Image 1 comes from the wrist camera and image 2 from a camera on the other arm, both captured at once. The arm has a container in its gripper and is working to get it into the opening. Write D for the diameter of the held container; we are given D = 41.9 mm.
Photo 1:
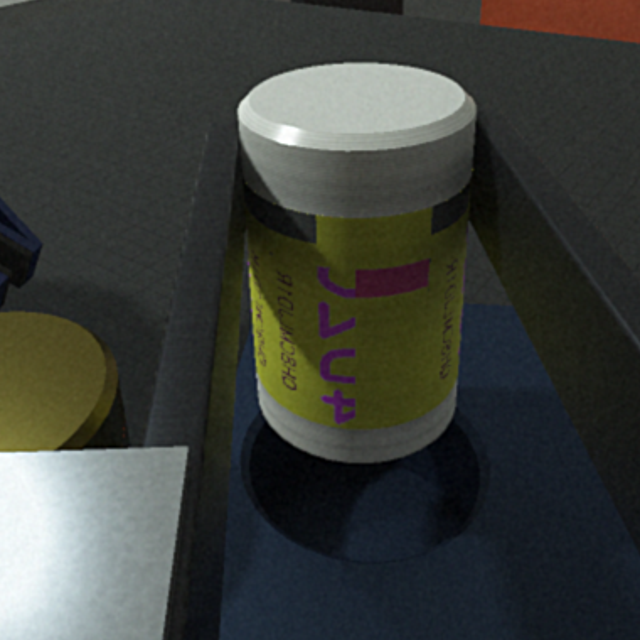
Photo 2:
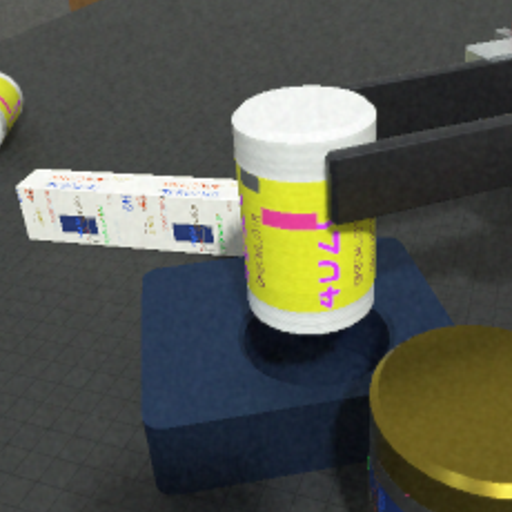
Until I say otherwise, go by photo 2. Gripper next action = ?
It's lined up and straight, so push it straight in.
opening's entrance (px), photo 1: (362, 453)
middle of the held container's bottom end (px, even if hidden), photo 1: (355, 394)
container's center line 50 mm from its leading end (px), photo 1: (355, 185)
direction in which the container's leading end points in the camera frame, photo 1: [0.05, 0.91, 0.42]
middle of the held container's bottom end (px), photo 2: (311, 298)
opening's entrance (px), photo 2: (315, 330)
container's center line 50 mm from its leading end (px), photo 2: (305, 164)
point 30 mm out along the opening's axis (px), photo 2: (313, 258)
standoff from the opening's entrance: 15 mm
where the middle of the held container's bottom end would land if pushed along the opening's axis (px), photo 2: (312, 334)
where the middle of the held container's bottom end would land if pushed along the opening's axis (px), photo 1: (355, 447)
